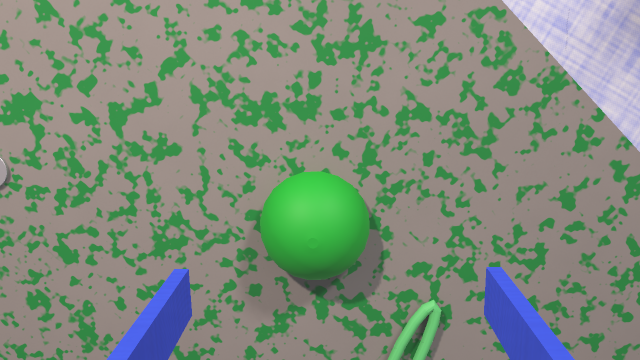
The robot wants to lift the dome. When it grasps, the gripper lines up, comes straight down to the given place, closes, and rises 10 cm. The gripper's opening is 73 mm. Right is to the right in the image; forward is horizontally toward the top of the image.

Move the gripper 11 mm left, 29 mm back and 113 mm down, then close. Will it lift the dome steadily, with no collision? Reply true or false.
false

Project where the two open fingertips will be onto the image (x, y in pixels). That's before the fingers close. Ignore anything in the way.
[232, 245] and [389, 244]

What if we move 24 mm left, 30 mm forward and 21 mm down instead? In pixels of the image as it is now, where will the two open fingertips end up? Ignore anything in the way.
[119, 157] and [383, 154]

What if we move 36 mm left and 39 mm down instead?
[111, 238] and [336, 236]

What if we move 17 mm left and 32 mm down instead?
[164, 247] and [401, 245]

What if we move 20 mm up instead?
[167, 330] and [509, 329]

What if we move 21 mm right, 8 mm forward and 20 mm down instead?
[280, 234] and [540, 232]

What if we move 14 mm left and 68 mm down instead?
[201, 213] and [396, 211]
